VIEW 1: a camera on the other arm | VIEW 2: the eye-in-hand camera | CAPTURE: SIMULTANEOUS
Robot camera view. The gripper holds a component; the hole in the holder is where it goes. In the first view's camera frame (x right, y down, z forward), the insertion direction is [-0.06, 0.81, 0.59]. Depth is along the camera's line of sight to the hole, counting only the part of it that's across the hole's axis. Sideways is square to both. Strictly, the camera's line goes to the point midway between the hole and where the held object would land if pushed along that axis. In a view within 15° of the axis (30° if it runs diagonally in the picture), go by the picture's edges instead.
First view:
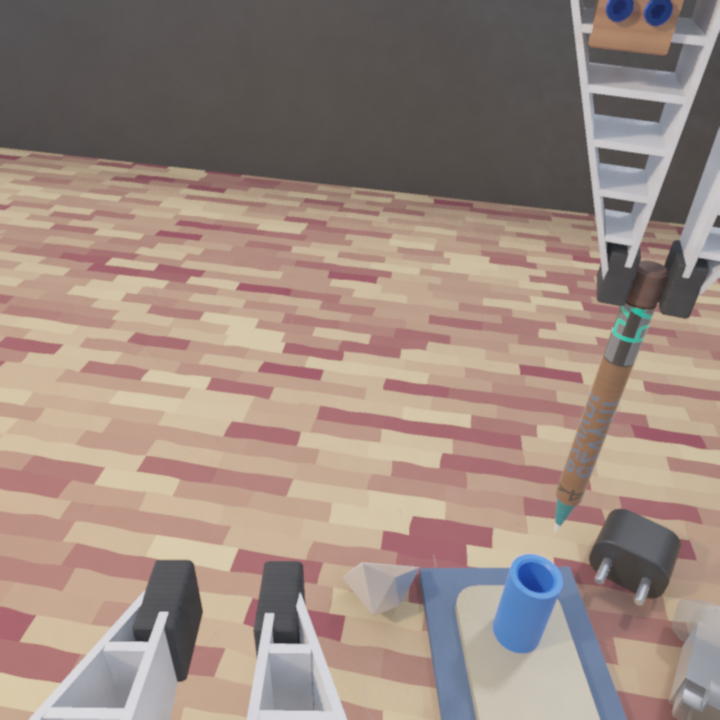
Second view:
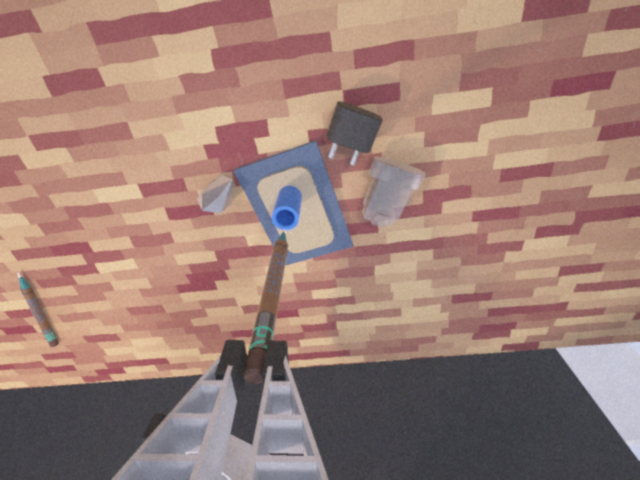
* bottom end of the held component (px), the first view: (555, 530)
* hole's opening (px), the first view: (536, 575)
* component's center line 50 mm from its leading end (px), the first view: (589, 438)
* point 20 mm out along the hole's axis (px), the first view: (547, 544)
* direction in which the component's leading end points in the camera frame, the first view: [-0.06, 0.81, 0.59]
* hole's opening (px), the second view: (285, 218)
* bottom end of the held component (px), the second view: (284, 230)
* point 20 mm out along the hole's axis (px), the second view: (282, 231)
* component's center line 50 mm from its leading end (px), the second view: (275, 273)
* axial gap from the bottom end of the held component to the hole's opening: 24.5 mm
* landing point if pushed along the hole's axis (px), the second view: (287, 214)
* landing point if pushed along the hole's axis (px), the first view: (541, 568)
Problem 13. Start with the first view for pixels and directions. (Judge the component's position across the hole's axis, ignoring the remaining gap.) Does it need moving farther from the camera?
No.
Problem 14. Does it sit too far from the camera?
Yes.
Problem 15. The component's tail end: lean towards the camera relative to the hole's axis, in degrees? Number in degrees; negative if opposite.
0
